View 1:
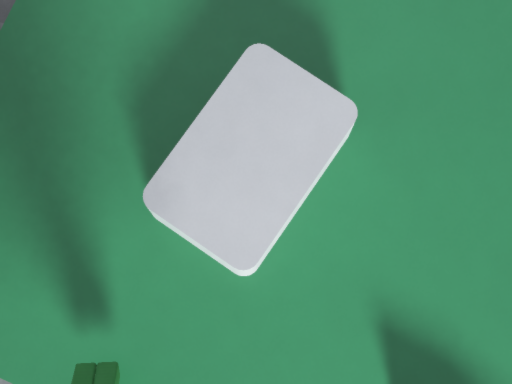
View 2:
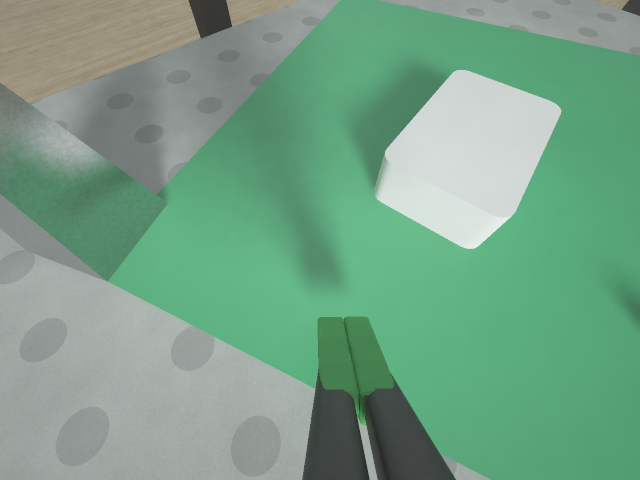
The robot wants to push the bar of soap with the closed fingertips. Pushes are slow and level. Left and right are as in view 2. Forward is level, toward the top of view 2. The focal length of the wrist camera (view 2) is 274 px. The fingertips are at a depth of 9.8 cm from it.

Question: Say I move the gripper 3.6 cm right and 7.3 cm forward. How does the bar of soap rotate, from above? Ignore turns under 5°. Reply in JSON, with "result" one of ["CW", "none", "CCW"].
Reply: {"result": "CW"}
